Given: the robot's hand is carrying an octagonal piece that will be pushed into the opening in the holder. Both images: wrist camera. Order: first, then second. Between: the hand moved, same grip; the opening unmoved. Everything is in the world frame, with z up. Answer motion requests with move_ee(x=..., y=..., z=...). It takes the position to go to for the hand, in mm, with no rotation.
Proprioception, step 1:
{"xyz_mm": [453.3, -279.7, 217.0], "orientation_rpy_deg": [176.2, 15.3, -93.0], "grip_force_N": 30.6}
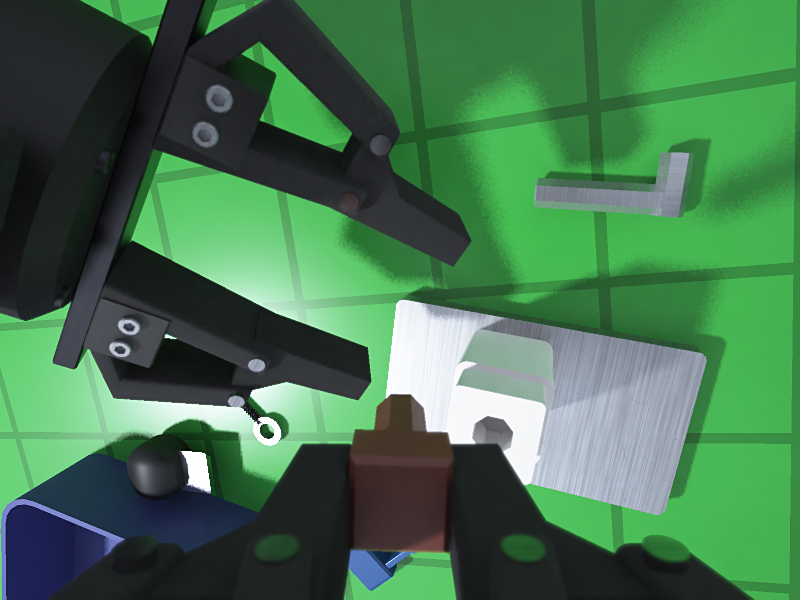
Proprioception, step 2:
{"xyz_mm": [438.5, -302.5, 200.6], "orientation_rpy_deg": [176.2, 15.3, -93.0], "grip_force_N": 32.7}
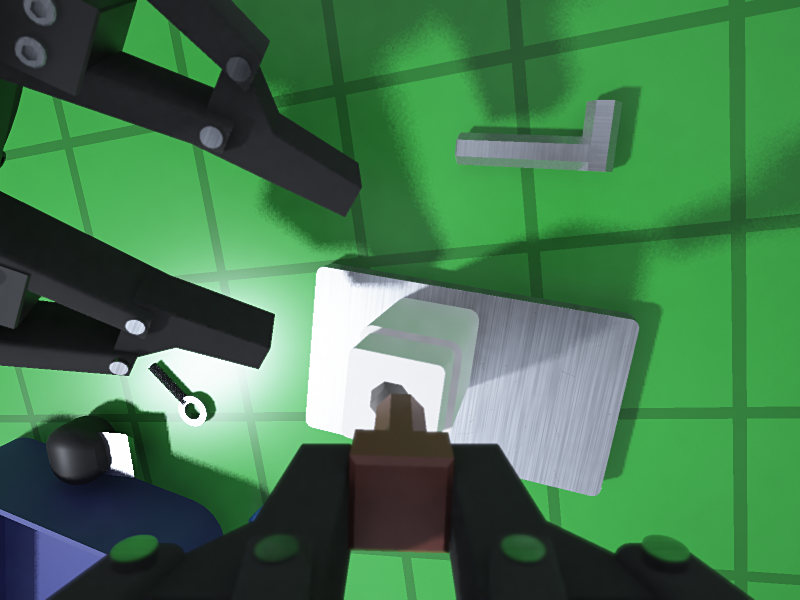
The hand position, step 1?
[453.3, -279.7, 217.0]
